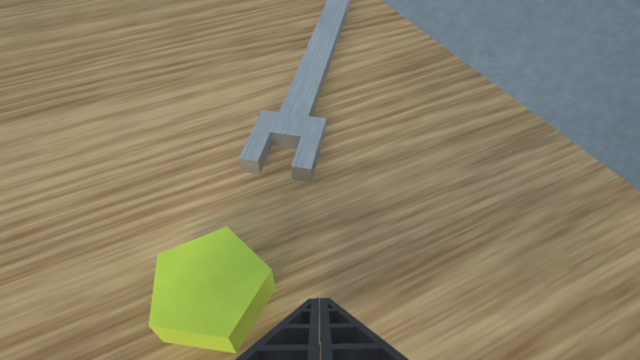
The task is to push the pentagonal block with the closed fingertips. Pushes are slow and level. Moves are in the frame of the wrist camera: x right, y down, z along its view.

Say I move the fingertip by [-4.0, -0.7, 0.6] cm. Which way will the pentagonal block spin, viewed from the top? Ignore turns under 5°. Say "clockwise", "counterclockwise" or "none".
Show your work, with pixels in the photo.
The push goes from [319, 312] to [223, 290].
In the photo, it goes mostly left.
The center of mass is at [212, 289].
The push's line passes through the center of mass.
Pushing left, through the center of mass, slides it with almost no turn.
Answer: none

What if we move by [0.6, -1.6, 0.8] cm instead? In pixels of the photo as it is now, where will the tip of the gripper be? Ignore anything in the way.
[334, 269]

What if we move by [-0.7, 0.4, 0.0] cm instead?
[303, 324]
